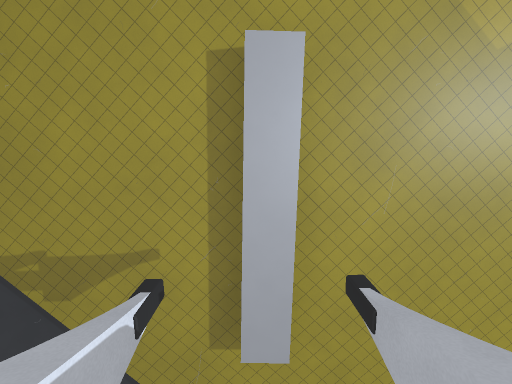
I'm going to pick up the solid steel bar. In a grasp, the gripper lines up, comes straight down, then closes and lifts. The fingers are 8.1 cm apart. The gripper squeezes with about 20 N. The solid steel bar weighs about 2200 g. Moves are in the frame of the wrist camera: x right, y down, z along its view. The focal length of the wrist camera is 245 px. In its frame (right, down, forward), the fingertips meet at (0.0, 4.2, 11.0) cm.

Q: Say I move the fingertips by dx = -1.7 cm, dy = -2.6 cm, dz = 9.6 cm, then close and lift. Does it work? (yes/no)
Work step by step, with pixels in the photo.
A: Open fingertips: (186, 211) and (282, 210)
Their height above the table: 0.8 cm
Way in: a finger hits the solid steel bar at (296, 218).
Answer: no

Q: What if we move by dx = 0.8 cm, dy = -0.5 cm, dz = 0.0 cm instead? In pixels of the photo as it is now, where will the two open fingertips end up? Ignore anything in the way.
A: (182, 277) and (363, 273)

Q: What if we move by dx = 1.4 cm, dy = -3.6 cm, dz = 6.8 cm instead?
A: (218, 201) and (330, 199)

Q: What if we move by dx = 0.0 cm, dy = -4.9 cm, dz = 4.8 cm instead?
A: (192, 182) and (318, 180)

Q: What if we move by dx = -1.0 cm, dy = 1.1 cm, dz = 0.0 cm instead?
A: (142, 313) and (323, 309)

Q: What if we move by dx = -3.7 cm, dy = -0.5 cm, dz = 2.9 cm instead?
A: (116, 259) and (260, 256)

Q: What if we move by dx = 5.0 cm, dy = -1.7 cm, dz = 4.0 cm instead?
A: (271, 234) and (403, 231)

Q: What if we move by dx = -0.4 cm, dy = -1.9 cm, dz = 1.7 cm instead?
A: (168, 238) and (325, 236)
